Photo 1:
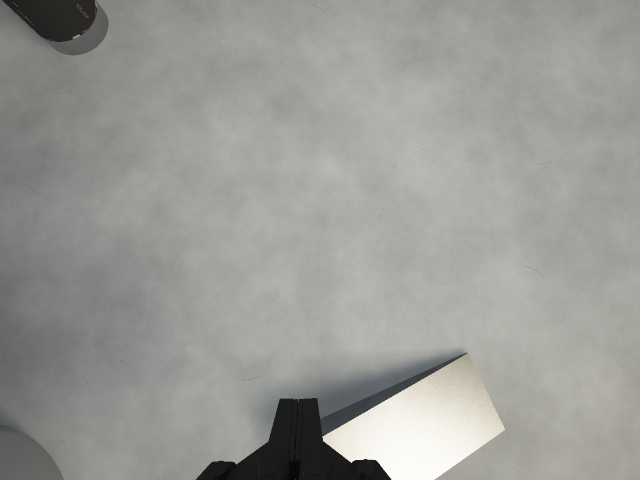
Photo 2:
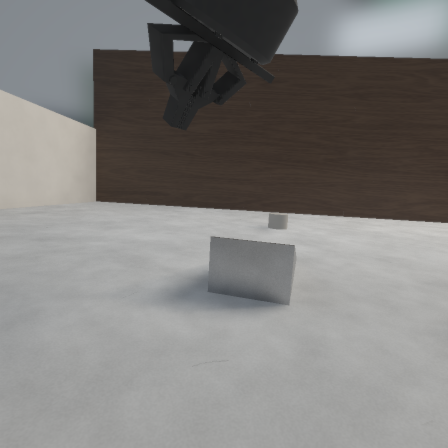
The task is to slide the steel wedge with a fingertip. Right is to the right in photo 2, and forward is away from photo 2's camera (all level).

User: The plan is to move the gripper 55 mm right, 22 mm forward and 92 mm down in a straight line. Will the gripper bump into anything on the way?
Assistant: Yes
